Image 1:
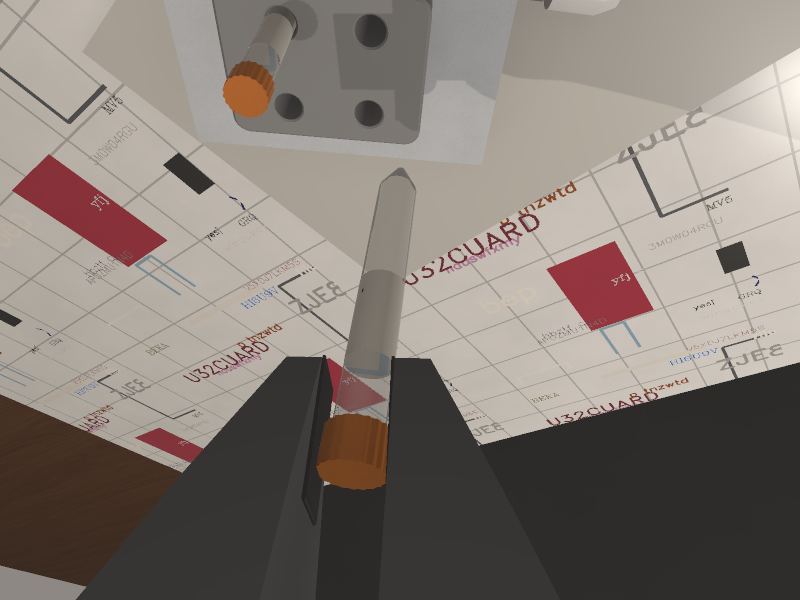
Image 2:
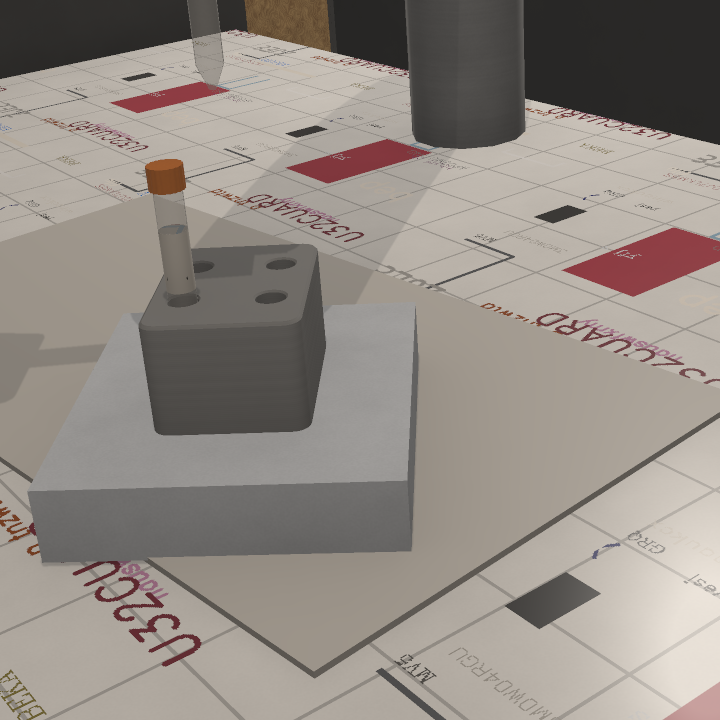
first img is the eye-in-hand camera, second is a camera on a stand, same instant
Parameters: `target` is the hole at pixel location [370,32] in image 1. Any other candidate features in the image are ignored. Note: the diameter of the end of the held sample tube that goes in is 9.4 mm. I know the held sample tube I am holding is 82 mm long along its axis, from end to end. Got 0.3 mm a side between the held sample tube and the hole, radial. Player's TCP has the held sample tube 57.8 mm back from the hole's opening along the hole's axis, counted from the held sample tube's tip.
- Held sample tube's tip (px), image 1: [400, 171]
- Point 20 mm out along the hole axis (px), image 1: [364, 61]
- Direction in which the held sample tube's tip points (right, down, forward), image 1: [0.10, -0.75, 0.65]
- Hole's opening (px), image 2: [197, 266]
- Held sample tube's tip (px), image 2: [213, 89]
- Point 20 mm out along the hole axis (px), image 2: [190, 211]
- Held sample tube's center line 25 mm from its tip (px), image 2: [203, 13]
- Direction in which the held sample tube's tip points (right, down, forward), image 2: [0.07, 0.87, 0.48]
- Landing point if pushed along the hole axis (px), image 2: [232, 251]
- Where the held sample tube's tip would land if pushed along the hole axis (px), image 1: [409, 66]

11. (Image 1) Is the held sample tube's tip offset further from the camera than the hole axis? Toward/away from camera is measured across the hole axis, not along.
Yes

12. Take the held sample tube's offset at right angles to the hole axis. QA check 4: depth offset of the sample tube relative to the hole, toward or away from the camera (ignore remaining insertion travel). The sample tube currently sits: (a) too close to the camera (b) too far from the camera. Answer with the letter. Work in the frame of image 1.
b

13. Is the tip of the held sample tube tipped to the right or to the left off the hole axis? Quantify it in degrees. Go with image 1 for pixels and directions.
Right, 3°

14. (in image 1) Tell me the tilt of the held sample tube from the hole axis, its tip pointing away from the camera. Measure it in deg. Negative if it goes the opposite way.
0

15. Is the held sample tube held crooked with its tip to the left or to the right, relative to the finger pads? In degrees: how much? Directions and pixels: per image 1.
Right, 4°

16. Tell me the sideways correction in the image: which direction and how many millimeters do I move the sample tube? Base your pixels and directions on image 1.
Left, 14 mm

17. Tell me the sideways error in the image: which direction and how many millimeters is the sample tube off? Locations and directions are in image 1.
Right, 14 mm

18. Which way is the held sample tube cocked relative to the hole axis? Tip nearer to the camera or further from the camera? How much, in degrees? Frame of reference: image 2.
Further, 3°
